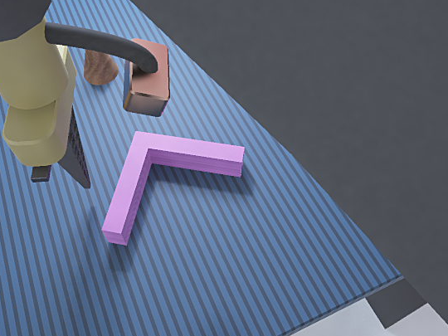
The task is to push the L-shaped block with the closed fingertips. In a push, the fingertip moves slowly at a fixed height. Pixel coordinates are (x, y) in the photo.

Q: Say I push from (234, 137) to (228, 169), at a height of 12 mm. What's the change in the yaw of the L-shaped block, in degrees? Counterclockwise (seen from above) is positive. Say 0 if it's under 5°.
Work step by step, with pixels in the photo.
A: In the photo, it goes mostly down.
The center of mass is at (162, 171).
The push's line passes right of the center of mass.
Pushing down, right of the center of mass, turns it clockwise.
Answer: -14
